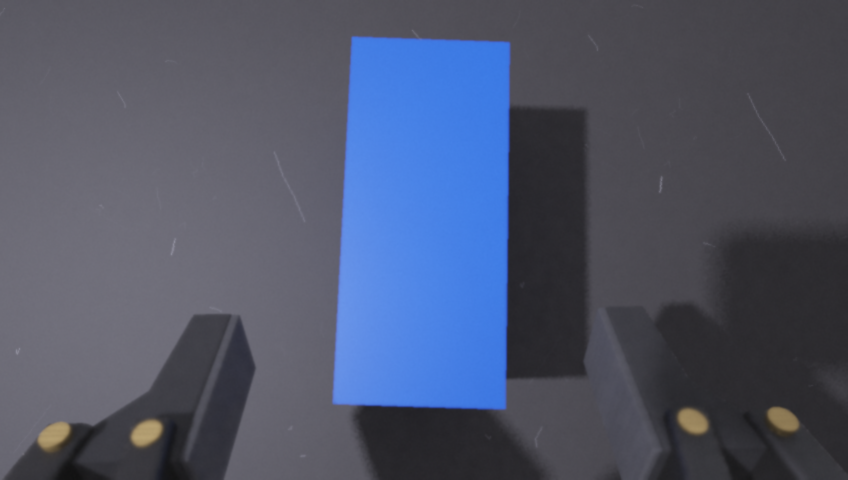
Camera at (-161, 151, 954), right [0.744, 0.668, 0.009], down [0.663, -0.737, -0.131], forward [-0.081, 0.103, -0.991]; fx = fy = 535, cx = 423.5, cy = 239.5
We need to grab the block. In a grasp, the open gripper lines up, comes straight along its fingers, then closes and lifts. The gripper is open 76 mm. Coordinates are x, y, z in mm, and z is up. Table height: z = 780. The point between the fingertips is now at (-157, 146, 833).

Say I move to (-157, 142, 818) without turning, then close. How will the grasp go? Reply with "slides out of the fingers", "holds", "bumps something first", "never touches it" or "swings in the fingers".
holds
